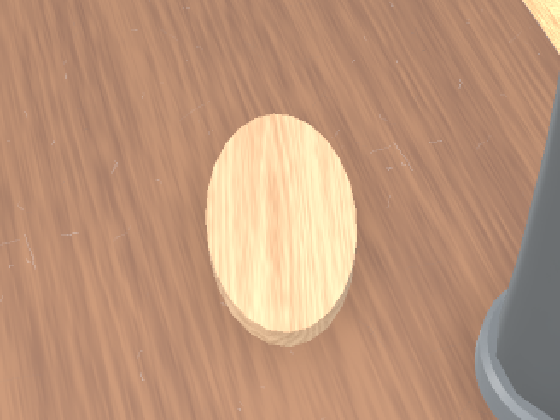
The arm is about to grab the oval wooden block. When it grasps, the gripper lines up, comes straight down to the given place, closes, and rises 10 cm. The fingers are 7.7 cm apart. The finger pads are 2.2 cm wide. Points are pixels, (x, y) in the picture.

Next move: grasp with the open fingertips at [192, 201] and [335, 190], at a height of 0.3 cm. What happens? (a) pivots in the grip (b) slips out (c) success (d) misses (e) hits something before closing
e
